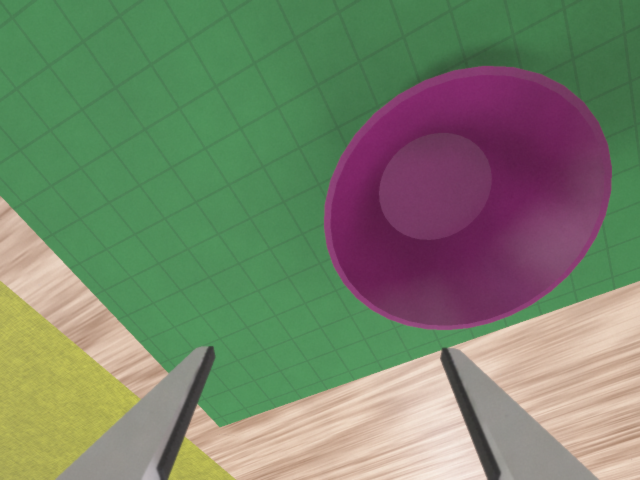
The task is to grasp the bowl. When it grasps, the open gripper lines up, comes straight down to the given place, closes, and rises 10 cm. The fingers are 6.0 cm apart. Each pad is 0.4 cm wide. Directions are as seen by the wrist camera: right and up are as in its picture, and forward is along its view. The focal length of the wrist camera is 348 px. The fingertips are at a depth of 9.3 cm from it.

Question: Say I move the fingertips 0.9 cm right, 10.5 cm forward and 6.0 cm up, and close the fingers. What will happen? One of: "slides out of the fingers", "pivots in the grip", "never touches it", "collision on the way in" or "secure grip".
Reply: pivots in the grip

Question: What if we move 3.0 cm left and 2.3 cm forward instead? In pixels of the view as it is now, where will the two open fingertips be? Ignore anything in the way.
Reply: (147, 328) and (327, 329)

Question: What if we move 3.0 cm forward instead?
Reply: (240, 324) and (411, 325)

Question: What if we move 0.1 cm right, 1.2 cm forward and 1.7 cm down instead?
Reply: (229, 395) and (430, 397)

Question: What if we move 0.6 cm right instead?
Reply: (238, 351) and (464, 352)

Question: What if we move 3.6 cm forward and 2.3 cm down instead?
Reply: (244, 382) and (406, 384)

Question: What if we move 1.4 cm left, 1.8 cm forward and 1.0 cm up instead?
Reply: (187, 302) and (375, 303)

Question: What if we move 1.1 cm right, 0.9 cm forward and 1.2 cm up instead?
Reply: (263, 301) and (469, 302)
